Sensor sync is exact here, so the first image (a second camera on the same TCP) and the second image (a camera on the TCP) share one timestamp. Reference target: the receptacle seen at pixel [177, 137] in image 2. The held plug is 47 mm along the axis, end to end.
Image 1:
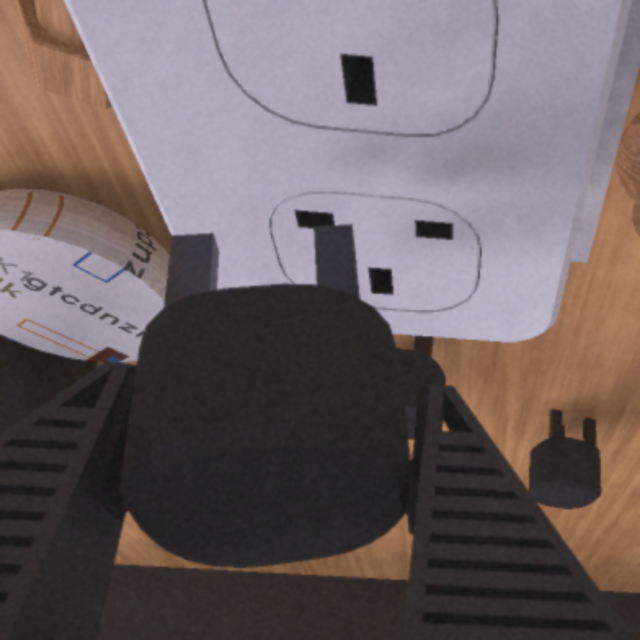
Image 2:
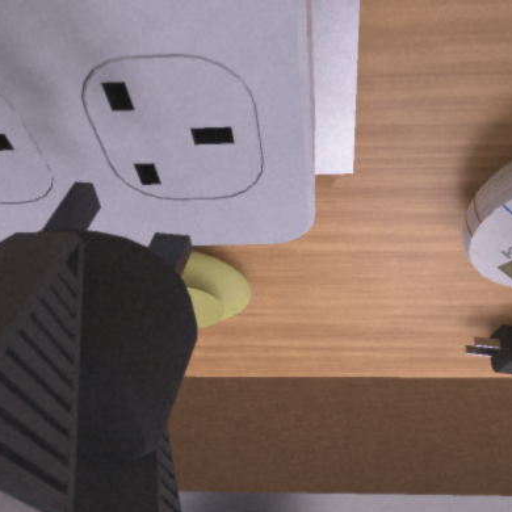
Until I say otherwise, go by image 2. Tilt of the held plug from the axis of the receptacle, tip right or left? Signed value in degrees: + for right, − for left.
12

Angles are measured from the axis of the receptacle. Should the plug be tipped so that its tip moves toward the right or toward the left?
Its tip should move toward the left.

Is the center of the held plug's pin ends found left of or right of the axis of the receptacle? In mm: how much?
3.8 mm left

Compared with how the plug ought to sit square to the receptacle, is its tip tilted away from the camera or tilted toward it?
Away from the camera

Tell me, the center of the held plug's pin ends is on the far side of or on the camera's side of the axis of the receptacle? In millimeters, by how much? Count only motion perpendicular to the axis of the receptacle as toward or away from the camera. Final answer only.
17.9 mm to the far side

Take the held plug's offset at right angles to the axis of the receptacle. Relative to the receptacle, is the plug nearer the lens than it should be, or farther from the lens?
Farther
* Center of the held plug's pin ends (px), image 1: (276, 278)
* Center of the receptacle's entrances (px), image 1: (378, 258)
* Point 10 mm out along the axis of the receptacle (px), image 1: (372, 298)
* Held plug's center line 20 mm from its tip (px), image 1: (276, 365)
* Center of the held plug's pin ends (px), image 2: (142, 236)
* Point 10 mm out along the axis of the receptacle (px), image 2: (172, 172)
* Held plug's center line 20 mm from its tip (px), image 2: (109, 301)
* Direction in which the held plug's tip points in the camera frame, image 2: [0.18, -0.74, 0.65]
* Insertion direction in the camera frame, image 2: [0.02, -0.87, 0.49]
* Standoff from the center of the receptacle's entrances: 14.4 mm
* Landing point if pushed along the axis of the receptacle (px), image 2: (151, 187)
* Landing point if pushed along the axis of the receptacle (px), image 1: (290, 217)

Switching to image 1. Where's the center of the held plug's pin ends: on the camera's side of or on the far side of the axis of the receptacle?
Camera's side
